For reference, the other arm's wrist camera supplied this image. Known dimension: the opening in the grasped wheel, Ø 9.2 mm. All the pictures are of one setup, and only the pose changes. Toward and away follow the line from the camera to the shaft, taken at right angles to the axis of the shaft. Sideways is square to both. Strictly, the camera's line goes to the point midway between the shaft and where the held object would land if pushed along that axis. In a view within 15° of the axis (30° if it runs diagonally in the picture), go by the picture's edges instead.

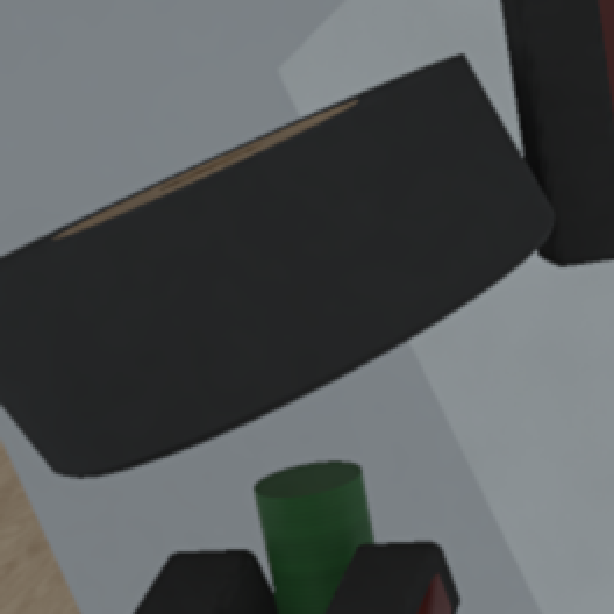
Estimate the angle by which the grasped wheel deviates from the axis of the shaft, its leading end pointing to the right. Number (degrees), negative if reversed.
21
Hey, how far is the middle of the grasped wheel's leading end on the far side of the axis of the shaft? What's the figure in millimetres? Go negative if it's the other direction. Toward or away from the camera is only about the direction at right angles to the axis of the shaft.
2.3
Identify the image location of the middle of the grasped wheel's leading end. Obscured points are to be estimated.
[323, 335]

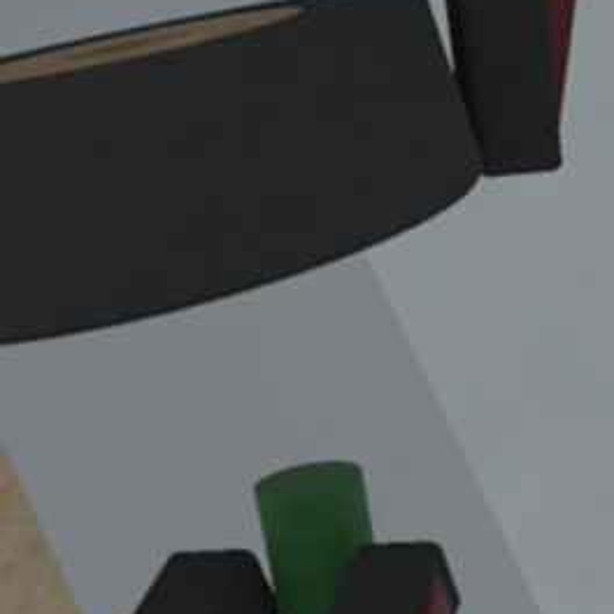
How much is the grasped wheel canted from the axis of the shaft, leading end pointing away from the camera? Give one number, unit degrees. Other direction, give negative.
1
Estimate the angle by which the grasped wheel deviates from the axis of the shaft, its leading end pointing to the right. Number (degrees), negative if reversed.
10
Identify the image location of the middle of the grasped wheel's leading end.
[212, 241]

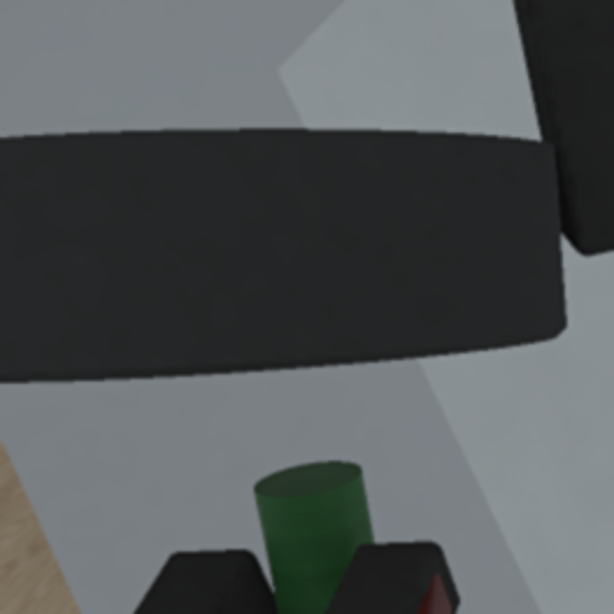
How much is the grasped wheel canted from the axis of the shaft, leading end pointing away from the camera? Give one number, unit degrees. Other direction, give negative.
-11
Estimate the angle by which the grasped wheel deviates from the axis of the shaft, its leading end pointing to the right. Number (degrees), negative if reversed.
-5
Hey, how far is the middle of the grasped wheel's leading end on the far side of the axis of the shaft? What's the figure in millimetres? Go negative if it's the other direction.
-4.4
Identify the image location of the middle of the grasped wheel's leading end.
[285, 353]

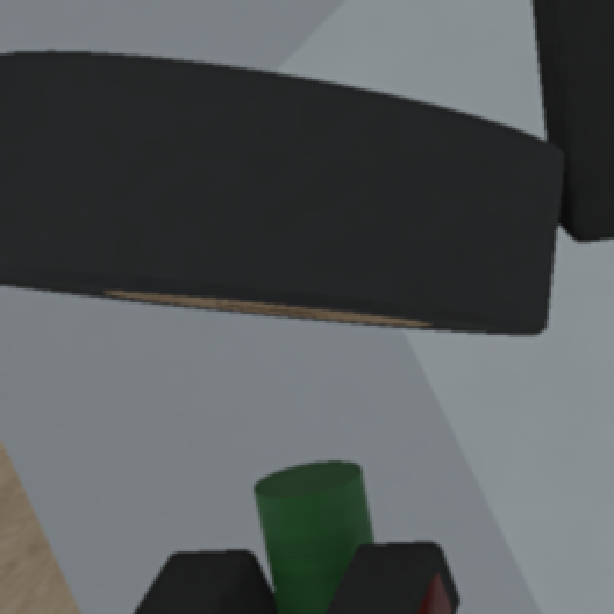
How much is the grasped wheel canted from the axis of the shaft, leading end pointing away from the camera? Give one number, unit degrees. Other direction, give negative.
-14
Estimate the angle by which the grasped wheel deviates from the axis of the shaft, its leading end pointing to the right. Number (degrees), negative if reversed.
-15
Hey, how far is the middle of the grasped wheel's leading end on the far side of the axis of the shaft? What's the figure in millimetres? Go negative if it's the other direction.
3.0
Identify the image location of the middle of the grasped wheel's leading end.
[275, 310]

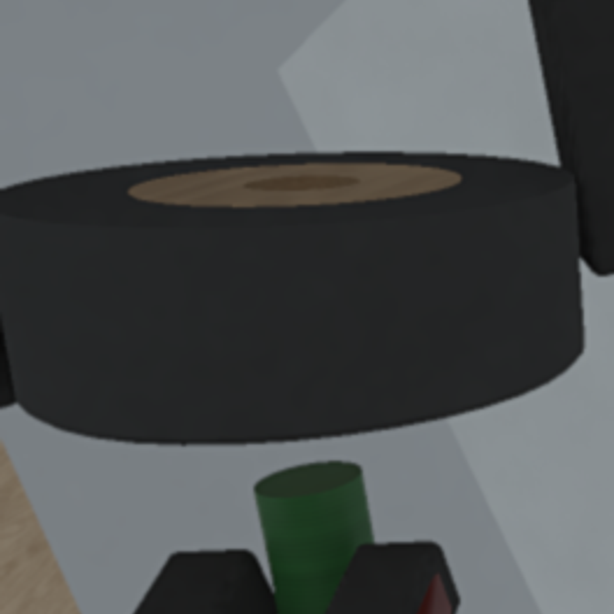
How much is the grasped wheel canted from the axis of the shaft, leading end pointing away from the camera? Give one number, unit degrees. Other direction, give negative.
0
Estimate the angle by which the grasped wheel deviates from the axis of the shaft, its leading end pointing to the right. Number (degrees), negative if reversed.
-3
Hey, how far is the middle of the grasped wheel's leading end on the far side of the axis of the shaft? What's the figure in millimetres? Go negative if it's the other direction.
3.6
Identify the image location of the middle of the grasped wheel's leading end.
[324, 367]

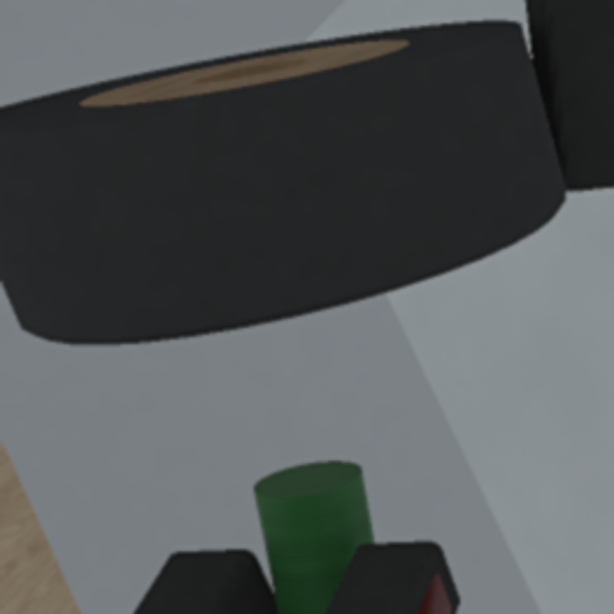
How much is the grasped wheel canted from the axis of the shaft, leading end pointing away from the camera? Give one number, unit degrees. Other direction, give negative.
1
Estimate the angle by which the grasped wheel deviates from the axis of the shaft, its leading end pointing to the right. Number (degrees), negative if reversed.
8
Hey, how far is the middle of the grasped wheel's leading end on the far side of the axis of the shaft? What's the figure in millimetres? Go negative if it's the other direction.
6.8
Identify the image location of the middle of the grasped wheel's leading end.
[314, 254]

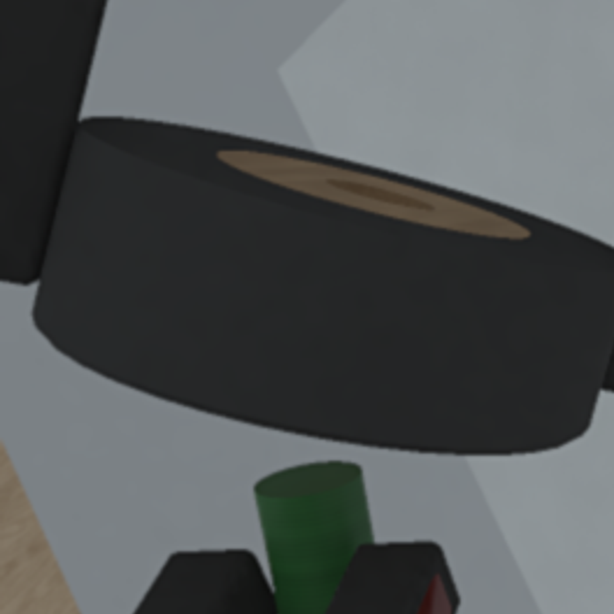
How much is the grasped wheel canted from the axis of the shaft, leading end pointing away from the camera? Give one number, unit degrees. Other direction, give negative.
0
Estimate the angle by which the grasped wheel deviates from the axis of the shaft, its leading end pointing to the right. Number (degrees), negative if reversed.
-22
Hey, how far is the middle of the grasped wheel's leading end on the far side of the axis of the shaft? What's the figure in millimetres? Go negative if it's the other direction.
2.5
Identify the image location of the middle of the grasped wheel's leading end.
[333, 373]

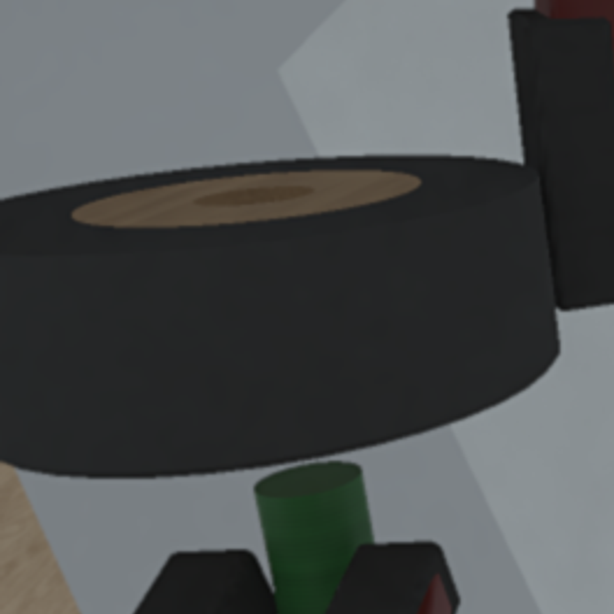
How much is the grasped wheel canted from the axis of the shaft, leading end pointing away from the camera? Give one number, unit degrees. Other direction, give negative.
0
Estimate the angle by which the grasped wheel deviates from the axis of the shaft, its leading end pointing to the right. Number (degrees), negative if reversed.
0
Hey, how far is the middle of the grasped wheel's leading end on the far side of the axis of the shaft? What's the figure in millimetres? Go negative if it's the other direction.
0.0
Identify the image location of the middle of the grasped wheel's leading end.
[290, 385]
